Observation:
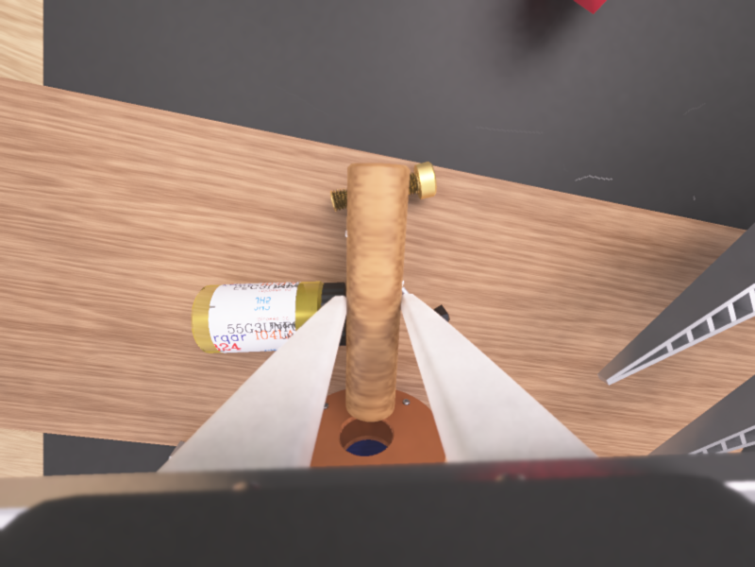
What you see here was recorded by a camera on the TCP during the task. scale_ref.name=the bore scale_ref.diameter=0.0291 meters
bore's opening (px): [366, 433]
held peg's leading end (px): [370, 406]
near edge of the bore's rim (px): [366, 455]
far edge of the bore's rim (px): [365, 414]
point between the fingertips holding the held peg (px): [373, 302]
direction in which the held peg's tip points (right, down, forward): [-0.04, 0.95, 0.31]
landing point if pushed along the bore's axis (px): [370, 418]
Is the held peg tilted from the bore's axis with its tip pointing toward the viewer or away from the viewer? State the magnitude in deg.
toward, 1.5°
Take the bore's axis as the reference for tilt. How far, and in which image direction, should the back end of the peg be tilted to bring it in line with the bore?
3.4° to the left
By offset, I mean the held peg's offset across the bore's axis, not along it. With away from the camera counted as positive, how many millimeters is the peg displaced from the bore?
11 mm
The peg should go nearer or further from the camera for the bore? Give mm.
Nearer, 11 mm.
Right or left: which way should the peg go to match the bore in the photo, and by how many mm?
Left, 3 mm
